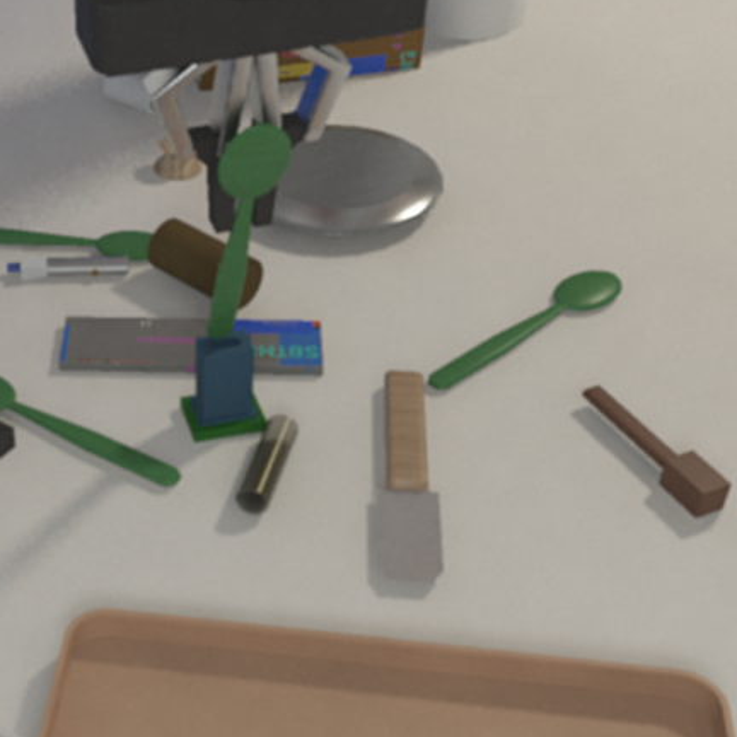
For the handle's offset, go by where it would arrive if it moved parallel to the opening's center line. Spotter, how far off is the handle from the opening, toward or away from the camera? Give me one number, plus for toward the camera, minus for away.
-4 mm
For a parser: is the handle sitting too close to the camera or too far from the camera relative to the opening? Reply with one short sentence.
It is too far from the camera.
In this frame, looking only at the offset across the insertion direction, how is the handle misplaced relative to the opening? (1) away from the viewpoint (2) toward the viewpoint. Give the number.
1
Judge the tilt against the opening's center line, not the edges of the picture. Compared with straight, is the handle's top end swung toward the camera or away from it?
The top end is swung toward the camera.
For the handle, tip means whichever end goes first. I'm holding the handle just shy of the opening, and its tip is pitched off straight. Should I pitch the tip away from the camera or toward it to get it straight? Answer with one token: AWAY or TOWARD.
TOWARD
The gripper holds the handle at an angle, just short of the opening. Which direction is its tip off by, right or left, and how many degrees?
Left, 6 degrees
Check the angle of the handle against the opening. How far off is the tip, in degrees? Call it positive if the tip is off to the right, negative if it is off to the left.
-6°
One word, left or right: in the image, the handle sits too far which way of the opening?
left
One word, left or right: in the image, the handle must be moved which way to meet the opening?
right
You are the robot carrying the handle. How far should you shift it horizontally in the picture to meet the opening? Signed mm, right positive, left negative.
+3 mm
